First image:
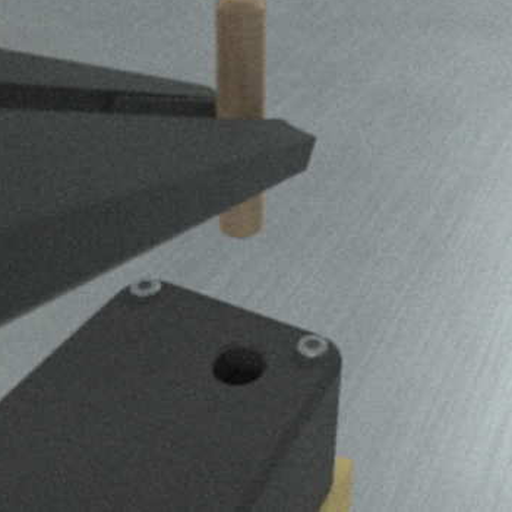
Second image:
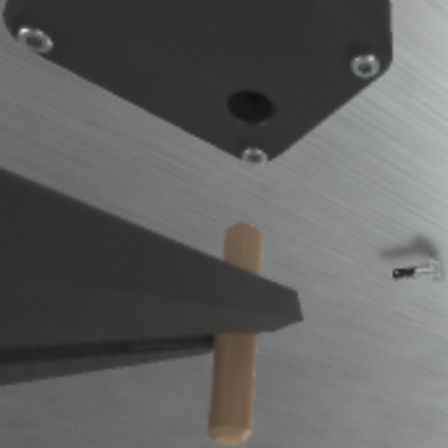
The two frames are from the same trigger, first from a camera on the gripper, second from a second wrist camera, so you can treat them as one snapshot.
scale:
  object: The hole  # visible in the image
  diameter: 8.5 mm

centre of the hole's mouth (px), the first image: (238, 363)
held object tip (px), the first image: (241, 230)
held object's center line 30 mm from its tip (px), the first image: (240, 48)
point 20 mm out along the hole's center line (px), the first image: (238, 267)
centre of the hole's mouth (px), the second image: (250, 109)
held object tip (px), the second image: (243, 229)
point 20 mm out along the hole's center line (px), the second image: (243, 196)
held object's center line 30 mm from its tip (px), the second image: (232, 393)
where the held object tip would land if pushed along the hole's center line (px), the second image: (252, 111)
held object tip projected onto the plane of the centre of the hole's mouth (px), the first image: (241, 361)
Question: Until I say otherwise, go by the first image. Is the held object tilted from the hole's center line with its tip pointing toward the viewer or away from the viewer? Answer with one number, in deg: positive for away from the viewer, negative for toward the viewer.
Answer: 0
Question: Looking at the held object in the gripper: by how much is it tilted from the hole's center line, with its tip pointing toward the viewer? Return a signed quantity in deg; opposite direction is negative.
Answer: 0
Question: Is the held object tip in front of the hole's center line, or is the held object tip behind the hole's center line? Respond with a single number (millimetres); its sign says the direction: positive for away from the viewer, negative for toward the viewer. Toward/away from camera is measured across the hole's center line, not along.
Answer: +0.4
